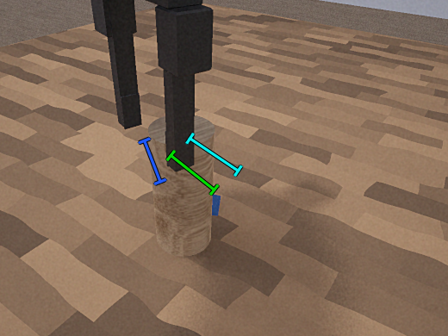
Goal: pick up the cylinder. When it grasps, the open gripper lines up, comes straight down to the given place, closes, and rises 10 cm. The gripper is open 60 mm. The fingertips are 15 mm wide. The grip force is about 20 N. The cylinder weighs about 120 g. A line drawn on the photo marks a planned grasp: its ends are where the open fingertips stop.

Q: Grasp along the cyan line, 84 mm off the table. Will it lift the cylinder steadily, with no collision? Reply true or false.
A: false
